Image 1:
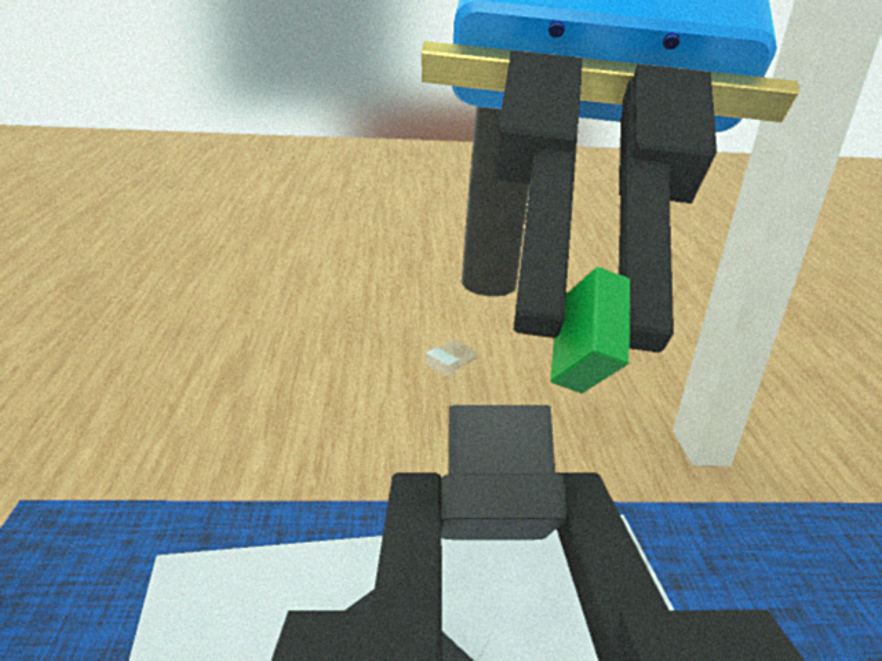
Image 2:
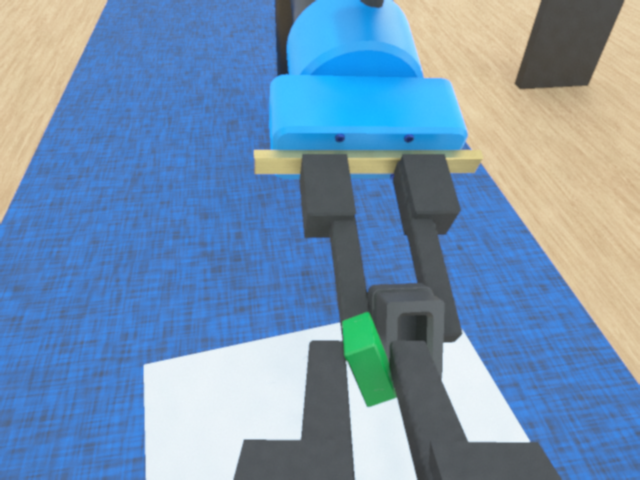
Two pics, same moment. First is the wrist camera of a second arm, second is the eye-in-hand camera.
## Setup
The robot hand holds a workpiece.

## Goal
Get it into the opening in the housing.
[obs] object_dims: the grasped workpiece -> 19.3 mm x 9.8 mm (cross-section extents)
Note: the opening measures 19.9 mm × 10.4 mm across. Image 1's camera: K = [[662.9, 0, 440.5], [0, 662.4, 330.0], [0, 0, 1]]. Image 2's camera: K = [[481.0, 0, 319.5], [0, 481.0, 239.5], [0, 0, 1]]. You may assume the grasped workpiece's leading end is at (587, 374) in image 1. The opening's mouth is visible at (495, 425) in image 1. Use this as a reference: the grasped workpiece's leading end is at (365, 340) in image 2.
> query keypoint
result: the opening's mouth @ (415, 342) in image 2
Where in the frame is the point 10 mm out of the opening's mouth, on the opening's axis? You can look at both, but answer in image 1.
(493, 385)

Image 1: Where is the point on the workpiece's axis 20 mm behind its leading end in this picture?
(591, 304)

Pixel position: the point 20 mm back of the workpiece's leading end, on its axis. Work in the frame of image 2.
(369, 369)

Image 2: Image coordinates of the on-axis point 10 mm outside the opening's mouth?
(424, 351)

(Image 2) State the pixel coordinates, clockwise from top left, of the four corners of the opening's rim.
(402, 317), (429, 315), (428, 367), (401, 369)

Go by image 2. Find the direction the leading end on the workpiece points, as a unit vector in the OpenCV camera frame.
[0.02, -0.25, 0.97]

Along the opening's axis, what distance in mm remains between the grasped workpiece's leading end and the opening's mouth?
10.6 mm

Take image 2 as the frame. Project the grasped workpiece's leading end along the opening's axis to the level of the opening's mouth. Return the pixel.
(358, 330)

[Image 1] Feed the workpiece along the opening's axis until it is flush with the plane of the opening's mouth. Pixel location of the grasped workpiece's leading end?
(592, 418)

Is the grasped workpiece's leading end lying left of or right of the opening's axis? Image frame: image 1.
right

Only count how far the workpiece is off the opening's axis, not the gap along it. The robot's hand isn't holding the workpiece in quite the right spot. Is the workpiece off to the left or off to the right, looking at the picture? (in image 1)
It's off to the right.

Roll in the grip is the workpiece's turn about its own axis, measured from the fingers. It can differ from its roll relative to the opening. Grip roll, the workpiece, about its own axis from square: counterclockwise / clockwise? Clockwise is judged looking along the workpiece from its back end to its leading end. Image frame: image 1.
counterclockwise

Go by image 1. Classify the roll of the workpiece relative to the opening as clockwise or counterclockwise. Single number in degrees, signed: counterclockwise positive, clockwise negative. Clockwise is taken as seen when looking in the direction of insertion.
22

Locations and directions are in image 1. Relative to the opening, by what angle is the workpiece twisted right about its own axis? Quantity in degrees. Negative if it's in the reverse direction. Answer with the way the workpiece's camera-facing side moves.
22

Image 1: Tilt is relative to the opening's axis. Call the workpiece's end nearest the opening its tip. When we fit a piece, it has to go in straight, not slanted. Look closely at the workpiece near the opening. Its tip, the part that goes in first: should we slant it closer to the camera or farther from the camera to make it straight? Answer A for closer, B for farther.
B

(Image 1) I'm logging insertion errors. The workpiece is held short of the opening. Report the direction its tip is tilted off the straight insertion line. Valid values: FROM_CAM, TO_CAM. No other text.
TO_CAM

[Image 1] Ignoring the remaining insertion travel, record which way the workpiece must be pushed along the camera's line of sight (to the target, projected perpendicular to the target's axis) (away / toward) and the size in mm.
Away, 2.3 mm
